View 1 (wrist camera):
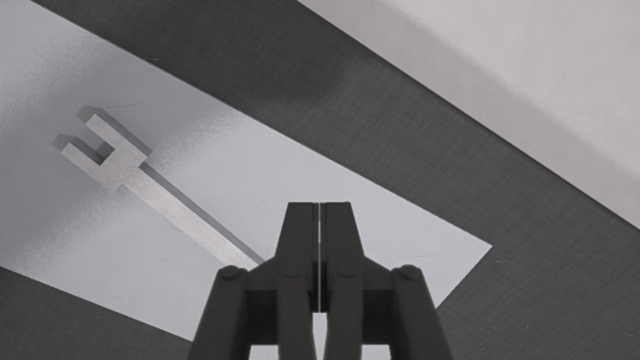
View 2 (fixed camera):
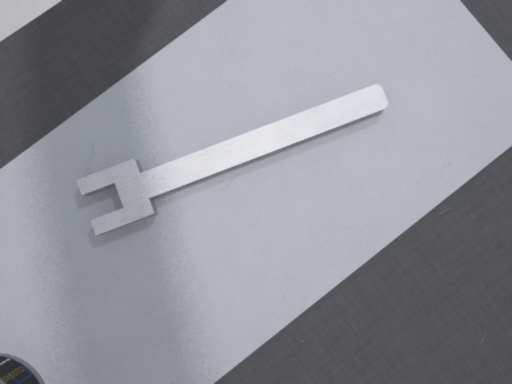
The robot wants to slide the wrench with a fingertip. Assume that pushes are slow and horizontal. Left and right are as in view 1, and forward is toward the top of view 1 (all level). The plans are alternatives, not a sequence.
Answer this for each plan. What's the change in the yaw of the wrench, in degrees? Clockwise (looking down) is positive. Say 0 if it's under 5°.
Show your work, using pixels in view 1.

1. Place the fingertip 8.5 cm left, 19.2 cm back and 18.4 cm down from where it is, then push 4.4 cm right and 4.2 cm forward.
Center of mass: (196, 222)
Path: (224, 296) to (271, 258)
Looking along the push, its line passes 6.7 cm right of the center of mass.
Pushing on the right turns it counterclockwise.
Answer: -18

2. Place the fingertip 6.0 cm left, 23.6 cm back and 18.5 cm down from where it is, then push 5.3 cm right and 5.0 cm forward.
Center of mass: (196, 222)
Path: (255, 332) to (312, 291)
Looking along the push, its line passes 11.7 cm right of the center of mass.
Pushing on the right turns it counterclockwise.
Answer: -14
